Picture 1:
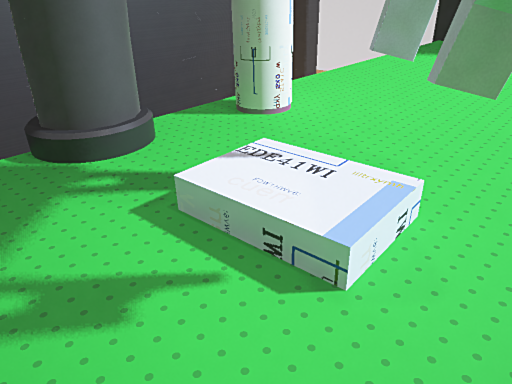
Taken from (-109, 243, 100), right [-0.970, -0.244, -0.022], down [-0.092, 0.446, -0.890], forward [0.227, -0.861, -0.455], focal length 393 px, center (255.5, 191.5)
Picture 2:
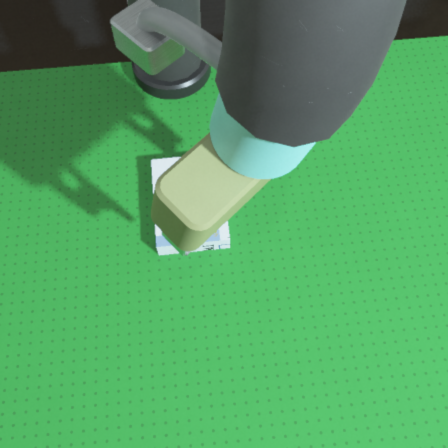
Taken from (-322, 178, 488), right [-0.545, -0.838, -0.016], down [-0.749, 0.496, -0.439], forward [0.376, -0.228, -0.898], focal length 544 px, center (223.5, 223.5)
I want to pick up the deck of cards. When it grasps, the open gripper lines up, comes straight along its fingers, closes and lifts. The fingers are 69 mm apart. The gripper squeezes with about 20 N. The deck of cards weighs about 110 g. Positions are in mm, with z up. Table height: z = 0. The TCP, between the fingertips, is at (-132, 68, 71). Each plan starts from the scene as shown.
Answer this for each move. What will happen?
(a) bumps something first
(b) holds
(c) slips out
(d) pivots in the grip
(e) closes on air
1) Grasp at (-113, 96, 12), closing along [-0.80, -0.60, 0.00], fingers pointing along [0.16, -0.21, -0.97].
a
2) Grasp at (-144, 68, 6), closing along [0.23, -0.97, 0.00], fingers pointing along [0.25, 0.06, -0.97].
c
